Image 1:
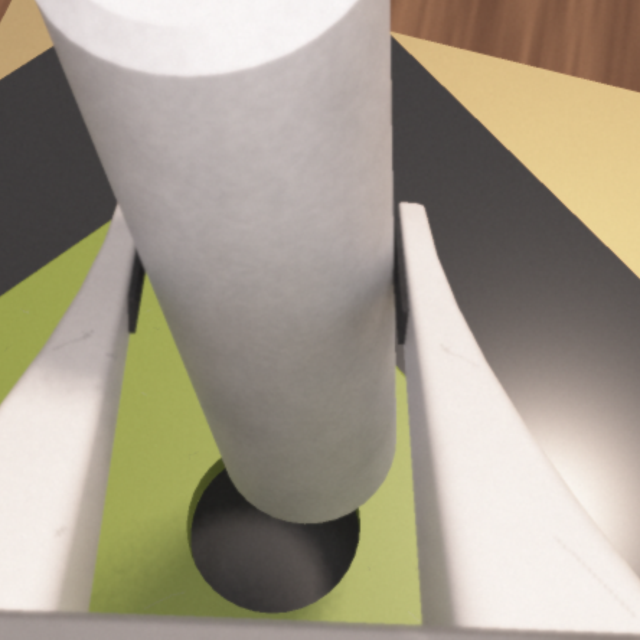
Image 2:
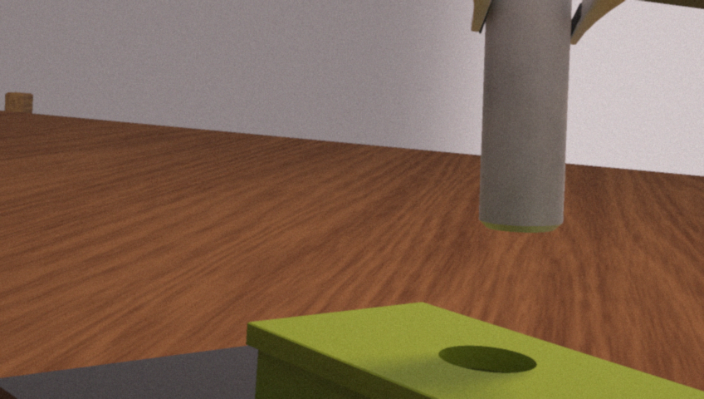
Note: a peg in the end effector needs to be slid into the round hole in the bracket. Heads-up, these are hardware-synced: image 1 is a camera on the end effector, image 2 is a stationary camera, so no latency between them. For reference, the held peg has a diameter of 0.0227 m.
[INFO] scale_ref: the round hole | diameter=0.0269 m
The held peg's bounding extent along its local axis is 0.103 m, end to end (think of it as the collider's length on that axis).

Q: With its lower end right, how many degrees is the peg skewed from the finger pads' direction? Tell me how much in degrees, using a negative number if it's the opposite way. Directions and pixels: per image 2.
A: +6
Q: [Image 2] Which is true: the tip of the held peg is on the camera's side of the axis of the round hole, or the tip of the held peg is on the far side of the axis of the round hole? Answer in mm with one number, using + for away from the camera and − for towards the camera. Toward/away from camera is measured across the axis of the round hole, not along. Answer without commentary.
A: +3.0
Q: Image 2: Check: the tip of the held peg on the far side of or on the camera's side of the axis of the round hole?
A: far side
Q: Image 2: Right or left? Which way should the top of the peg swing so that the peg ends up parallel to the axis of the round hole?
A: right
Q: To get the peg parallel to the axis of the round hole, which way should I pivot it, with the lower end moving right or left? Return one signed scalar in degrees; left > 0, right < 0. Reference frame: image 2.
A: +3
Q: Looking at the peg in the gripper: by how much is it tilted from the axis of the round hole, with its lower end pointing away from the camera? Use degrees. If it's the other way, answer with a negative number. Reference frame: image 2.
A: -1
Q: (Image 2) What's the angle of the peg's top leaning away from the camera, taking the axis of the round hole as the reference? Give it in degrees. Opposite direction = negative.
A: +1
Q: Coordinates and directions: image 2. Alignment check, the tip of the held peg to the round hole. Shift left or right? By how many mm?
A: 5.5 mm left
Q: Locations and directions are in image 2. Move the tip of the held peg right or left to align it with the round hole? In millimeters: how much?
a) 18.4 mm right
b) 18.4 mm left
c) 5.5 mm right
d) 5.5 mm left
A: d
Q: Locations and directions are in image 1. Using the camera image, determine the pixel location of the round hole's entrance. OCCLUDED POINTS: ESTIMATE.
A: (273, 523)
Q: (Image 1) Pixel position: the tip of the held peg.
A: (309, 440)
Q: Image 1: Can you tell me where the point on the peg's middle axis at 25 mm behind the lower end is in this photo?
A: (295, 370)
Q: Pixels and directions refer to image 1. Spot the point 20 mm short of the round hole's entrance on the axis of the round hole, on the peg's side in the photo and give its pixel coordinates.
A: (268, 489)
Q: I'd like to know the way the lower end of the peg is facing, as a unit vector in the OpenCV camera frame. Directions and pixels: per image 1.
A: [0.08, 0.48, 0.88]
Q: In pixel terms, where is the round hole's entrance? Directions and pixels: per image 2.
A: (487, 358)
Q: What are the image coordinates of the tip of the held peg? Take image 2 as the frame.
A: (520, 227)
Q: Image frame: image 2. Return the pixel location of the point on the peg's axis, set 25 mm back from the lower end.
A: (523, 135)
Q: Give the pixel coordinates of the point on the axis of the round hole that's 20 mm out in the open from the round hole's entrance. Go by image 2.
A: (494, 287)
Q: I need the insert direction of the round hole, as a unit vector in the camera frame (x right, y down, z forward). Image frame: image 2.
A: [-0.08, 0.99, 0.12]
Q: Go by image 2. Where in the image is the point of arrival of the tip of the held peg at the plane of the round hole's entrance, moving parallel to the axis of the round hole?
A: (507, 358)
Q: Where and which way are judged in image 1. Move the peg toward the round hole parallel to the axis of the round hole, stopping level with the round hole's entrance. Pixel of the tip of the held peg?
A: (311, 510)
